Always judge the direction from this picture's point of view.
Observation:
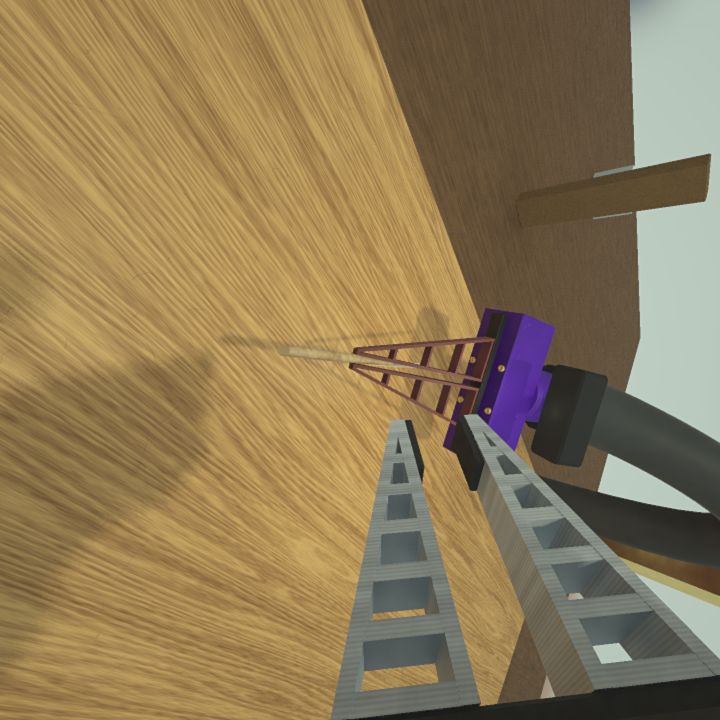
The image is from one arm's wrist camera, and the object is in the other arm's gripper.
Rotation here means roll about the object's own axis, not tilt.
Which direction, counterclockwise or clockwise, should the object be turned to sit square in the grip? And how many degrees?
clockwise, 15°
